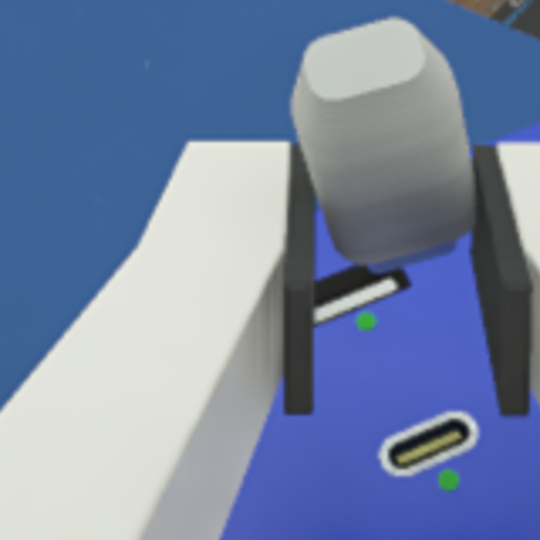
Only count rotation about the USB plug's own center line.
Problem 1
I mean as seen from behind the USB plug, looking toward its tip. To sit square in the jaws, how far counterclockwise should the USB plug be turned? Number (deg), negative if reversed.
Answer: -13
